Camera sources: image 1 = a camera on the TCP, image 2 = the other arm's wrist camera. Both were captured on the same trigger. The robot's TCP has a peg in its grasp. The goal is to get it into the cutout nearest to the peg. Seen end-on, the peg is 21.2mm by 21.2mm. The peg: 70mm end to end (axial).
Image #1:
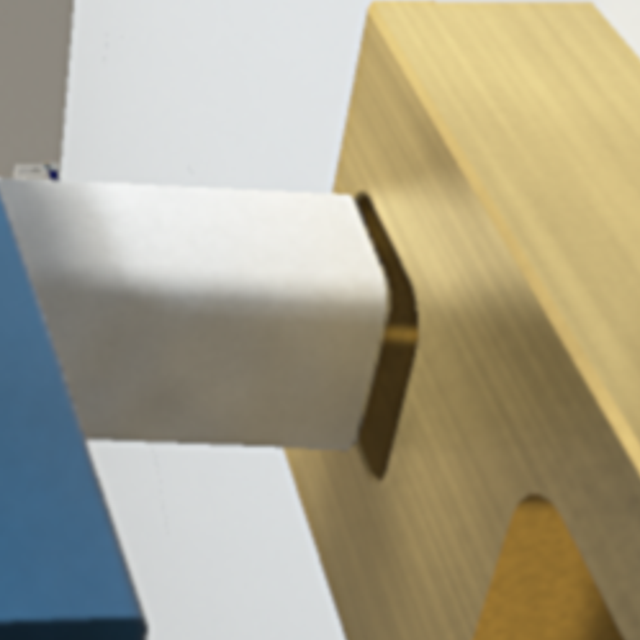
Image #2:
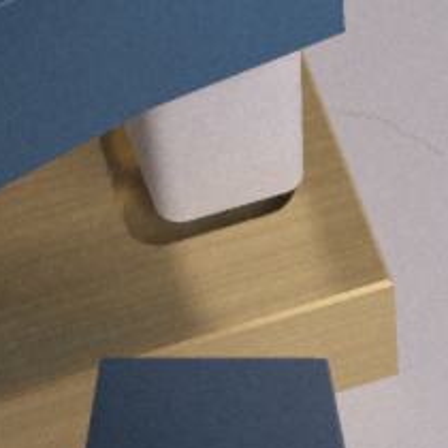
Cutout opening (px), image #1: (368, 335)
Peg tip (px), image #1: (351, 321)
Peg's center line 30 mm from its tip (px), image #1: (66, 308)
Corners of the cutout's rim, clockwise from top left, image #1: (358, 175), (424, 312), (378, 500), (322, 354)
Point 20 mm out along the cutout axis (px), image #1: (177, 339)
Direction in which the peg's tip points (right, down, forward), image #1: [1.00, 0.04, 0.06]
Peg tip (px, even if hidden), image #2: (213, 148)
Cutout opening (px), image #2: (195, 159)
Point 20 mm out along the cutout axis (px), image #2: (173, 58)
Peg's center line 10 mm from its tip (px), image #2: (207, 100)
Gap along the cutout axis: 1.0 mm
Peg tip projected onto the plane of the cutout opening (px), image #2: (214, 152)
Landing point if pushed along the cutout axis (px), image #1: (361, 321)
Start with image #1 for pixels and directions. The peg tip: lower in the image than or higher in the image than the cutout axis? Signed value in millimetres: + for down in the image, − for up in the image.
-1.5
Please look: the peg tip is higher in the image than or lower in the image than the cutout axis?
Higher
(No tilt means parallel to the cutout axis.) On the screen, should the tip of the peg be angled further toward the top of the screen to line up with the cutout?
Yes
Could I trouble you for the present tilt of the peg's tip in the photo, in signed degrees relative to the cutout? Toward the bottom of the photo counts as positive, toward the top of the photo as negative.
+3.4°
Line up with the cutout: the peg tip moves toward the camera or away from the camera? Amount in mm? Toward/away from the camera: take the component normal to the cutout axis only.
Toward, 2.3 mm
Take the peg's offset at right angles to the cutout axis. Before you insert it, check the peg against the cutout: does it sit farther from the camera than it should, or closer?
Farther
